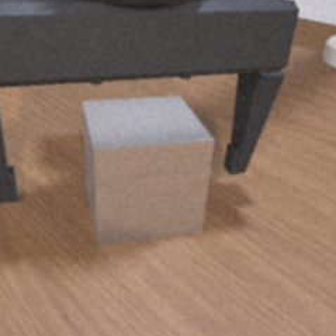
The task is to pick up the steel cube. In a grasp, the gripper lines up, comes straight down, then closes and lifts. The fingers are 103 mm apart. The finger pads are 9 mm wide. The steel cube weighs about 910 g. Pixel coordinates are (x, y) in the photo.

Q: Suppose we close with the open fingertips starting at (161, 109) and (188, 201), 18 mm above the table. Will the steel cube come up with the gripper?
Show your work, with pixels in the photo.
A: Way in: a finger hits the steel cube at (205, 141).
Answer: No
